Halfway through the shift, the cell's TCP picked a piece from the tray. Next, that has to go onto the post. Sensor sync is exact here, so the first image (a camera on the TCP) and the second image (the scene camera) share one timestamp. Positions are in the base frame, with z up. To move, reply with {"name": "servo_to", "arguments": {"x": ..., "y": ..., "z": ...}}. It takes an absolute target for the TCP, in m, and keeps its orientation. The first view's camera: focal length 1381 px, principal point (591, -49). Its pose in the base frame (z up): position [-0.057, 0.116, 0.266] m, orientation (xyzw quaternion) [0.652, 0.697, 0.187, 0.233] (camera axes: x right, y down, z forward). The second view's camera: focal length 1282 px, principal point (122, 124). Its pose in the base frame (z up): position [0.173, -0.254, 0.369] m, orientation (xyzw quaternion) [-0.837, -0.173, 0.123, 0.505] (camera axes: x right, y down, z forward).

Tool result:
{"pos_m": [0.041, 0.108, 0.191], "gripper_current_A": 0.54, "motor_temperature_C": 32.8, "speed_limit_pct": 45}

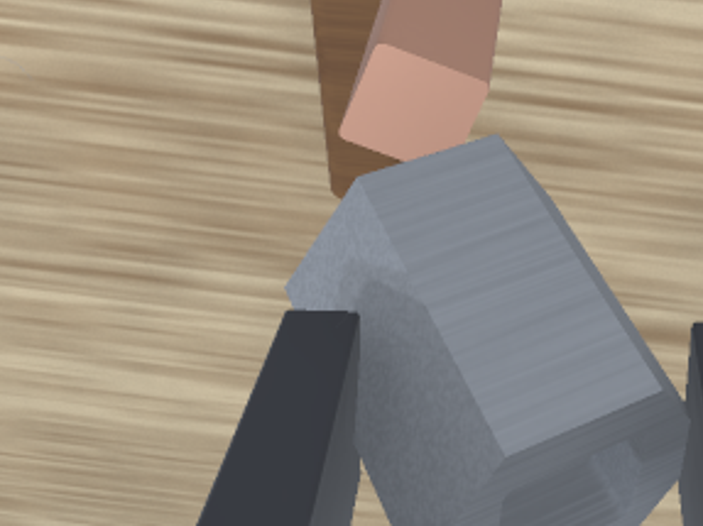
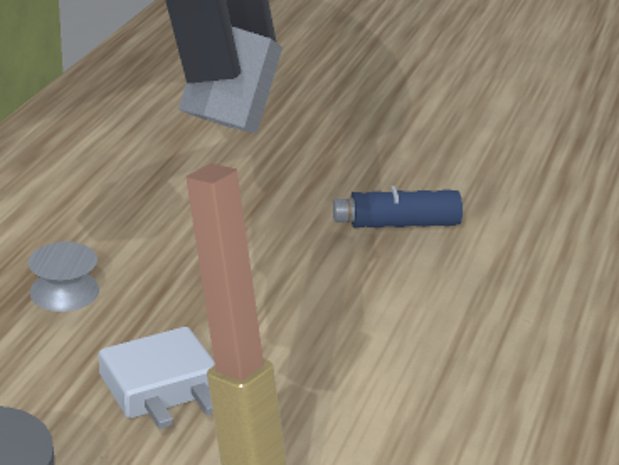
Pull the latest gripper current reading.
0.54 A

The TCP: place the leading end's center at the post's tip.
{"name": "servo_to", "arguments": {"x": 0.040, "y": 0.104, "z": 0.174}}
